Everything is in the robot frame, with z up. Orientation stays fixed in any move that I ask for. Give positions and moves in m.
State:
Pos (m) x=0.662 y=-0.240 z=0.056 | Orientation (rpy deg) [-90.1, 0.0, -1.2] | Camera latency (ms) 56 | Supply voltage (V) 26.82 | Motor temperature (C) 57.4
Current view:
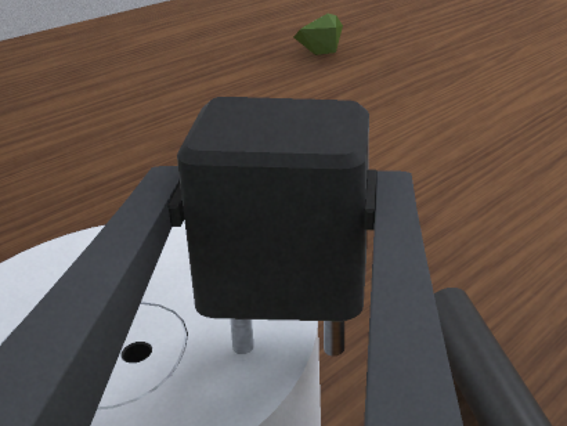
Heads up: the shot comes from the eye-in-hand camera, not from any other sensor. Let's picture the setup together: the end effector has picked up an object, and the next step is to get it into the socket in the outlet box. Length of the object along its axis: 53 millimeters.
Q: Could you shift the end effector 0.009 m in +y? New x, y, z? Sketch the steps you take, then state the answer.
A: Now at x=0.662 y=-0.240 z=0.056
Move by x=0.000 y=0.009 z=0.000
x: 0.662 + 0.000 = 0.662
y: -0.240 + 0.009 = -0.231
z: 0.056 + 0.000 = 0.056
Answer: x=0.662 y=-0.231 z=0.056
